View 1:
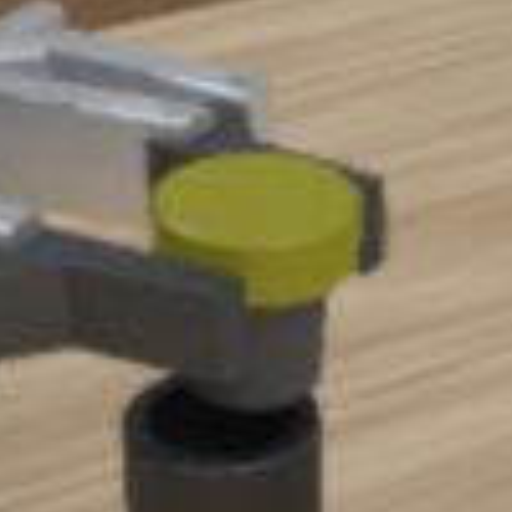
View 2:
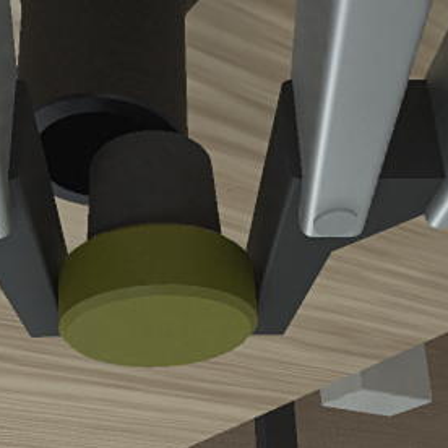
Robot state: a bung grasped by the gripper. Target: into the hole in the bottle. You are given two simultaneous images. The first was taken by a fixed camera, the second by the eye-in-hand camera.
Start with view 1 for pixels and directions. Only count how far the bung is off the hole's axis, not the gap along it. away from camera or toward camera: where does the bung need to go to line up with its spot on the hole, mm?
toward camera, 6 mm
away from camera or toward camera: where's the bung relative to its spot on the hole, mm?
away from camera, 6 mm
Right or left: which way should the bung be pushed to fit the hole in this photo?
It should be pushed to the left.
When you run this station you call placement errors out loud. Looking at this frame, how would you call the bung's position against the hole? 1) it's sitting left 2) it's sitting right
2
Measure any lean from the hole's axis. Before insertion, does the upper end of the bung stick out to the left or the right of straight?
right
